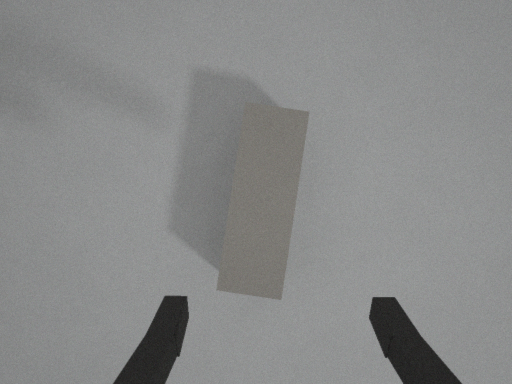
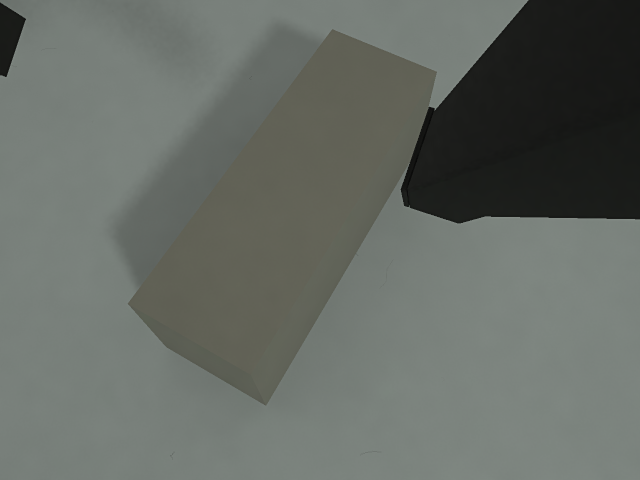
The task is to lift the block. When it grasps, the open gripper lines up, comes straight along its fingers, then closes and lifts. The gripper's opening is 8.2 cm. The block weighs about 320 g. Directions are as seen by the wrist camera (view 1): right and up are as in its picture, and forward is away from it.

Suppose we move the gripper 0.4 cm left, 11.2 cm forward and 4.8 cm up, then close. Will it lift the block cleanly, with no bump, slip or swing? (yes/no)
yes

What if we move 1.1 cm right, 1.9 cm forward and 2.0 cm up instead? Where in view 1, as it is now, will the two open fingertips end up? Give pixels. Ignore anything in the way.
(216, 254) and (379, 255)

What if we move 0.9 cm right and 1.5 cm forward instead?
(213, 296) and (378, 296)

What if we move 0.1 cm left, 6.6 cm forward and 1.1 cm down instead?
(206, 289) and (334, 290)

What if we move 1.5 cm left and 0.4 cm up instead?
(155, 297) and (337, 298)

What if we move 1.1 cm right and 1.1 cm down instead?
(212, 330) and (394, 331)

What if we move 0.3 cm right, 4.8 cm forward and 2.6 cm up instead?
(209, 235) and (348, 235)

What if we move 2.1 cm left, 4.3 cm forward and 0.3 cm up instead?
(166, 275) and (308, 276)
